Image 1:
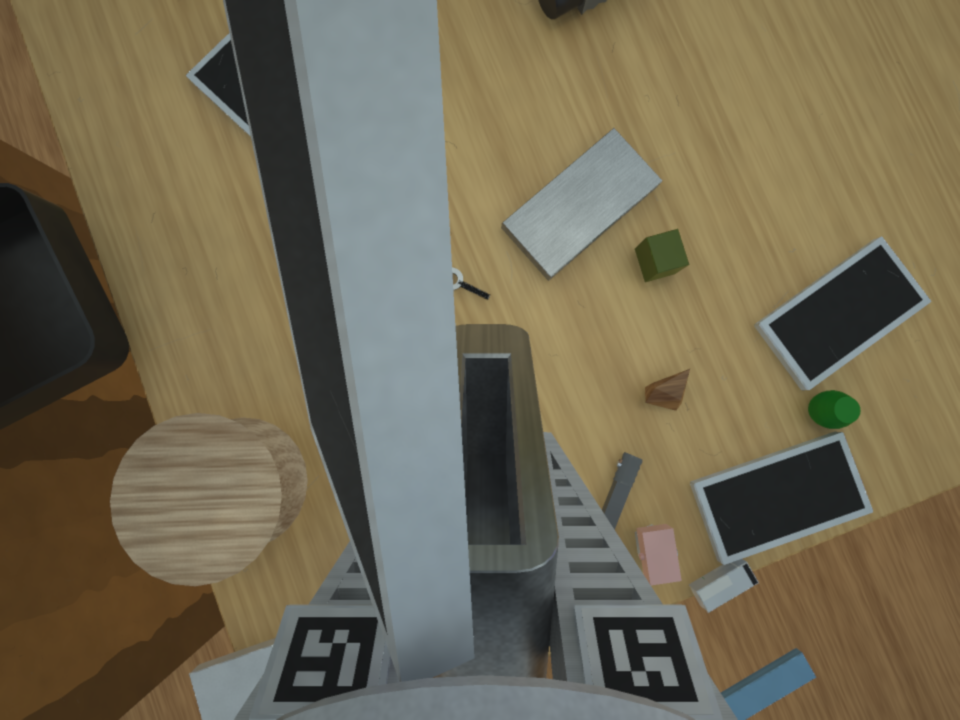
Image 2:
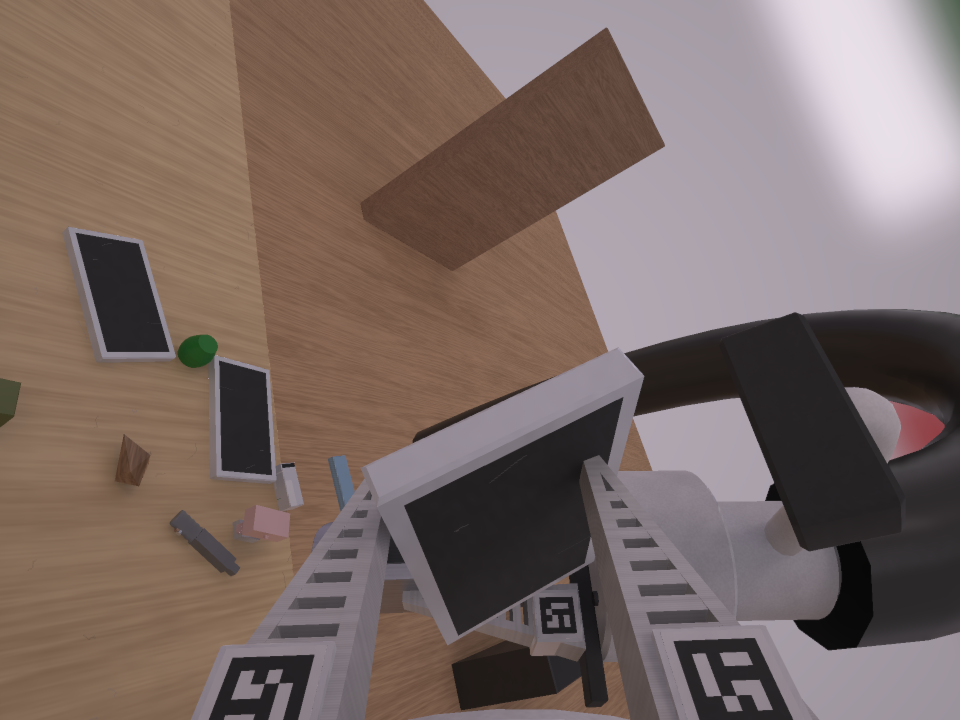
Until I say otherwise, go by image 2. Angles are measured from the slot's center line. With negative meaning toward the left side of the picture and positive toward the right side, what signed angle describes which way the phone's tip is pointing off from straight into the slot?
+2.4°
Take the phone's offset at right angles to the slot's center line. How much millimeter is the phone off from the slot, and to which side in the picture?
25.7 mm to the right
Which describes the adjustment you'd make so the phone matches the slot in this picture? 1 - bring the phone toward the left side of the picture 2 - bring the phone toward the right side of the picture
1
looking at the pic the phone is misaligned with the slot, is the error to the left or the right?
to the right
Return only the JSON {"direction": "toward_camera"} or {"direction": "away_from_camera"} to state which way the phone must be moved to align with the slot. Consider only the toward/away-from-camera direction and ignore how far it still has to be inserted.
{"direction": "away_from_camera"}
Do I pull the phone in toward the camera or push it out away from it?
Push it out away from the camera, 19.3 mm.
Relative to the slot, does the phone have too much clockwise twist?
No.
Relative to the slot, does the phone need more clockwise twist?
Yes.
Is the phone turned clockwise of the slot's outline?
No.
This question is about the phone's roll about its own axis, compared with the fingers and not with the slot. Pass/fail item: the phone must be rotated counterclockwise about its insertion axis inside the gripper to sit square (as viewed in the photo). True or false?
False
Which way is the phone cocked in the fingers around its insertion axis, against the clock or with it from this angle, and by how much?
Against the clock, 25.7°
